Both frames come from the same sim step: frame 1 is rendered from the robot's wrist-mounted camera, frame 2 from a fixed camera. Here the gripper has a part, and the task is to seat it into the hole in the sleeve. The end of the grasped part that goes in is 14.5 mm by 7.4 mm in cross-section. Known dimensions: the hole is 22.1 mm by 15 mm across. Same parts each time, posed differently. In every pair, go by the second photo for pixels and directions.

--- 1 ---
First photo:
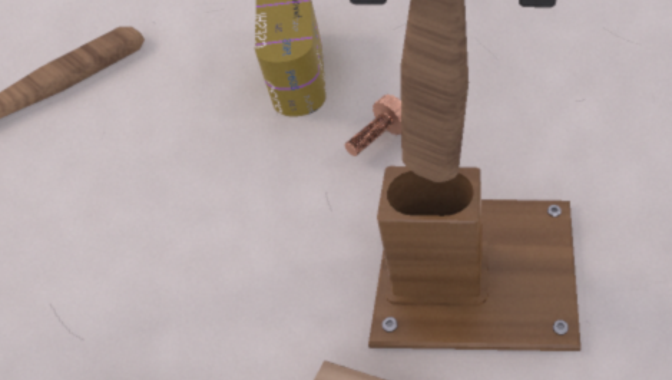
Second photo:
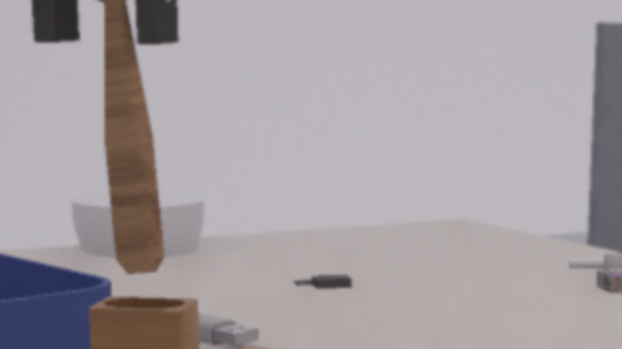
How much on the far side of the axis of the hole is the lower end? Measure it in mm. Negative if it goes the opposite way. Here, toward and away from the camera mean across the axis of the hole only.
+0.1
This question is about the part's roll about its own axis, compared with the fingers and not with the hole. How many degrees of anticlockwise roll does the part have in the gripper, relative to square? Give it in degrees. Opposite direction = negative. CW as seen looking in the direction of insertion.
-21
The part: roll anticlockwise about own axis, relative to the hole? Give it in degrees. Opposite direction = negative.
-20
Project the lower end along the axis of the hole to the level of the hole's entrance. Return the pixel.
(143, 303)
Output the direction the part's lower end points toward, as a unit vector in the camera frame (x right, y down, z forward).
[0.07, 0.99, 0.11]

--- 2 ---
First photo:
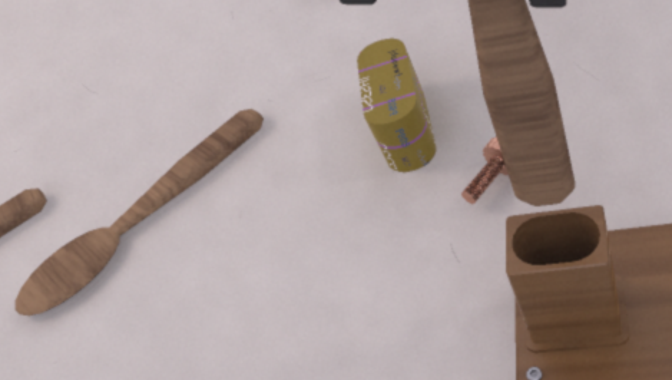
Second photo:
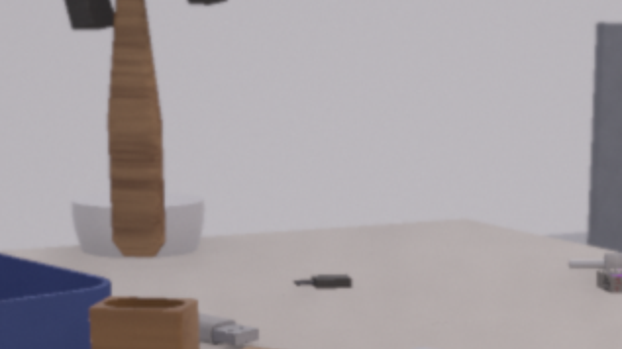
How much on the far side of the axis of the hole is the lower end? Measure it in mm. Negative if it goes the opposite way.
-2.1
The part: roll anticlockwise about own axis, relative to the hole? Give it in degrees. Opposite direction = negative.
0
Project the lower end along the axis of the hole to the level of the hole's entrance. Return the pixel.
(141, 304)
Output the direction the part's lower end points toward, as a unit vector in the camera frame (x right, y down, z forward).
[-0.02, 0.97, 0.24]

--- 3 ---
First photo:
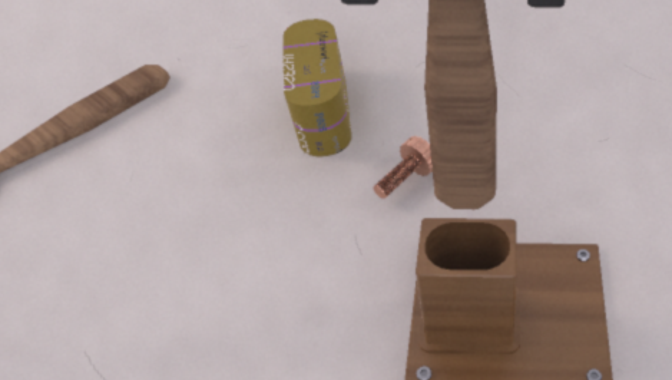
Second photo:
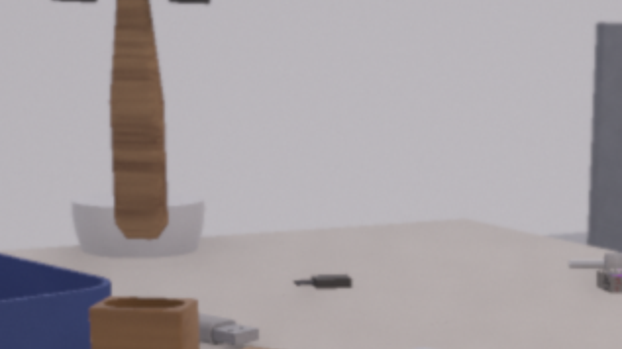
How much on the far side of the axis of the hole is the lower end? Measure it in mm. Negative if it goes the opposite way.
0.0
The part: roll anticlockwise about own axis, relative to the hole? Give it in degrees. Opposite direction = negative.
0
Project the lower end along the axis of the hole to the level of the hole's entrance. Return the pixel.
(144, 303)
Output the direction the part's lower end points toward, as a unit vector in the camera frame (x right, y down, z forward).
[-0.02, 0.97, 0.25]

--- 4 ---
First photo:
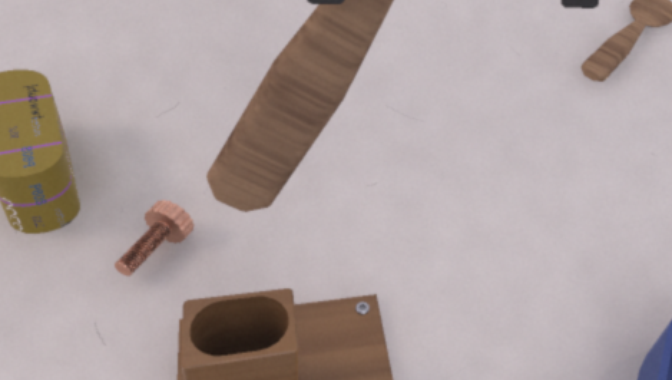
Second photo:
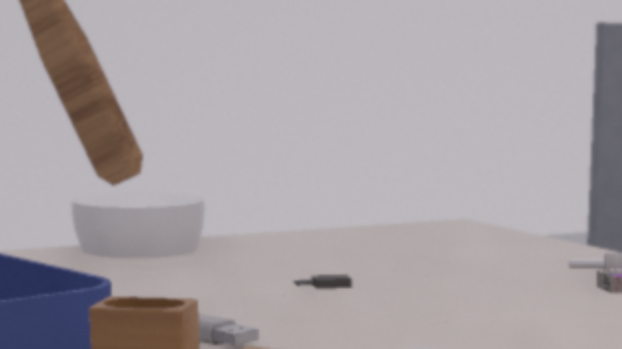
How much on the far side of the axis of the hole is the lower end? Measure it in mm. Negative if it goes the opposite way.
-9.1
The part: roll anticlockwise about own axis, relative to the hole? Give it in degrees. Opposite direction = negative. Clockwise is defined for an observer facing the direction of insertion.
-17
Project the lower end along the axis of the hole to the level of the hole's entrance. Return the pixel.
(132, 309)
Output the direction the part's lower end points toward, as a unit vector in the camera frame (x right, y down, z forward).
[0.40, 0.90, 0.18]

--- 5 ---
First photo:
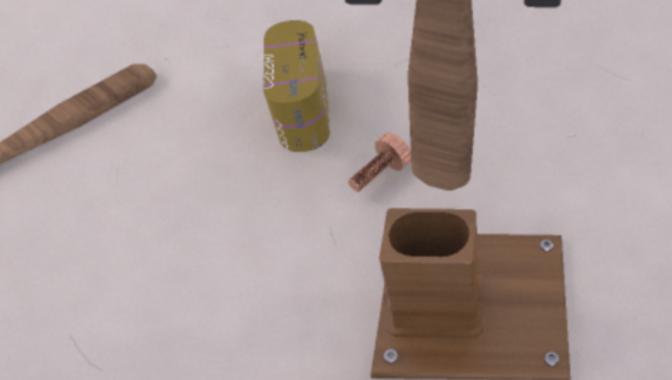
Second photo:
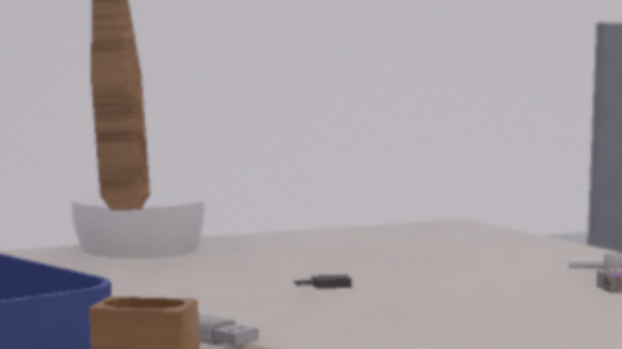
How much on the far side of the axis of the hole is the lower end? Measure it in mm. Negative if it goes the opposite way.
+3.6
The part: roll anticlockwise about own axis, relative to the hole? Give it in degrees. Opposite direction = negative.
-14
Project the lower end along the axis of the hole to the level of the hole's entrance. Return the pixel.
(130, 300)
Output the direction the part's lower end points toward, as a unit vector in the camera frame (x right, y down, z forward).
[0.05, 0.99, 0.14]
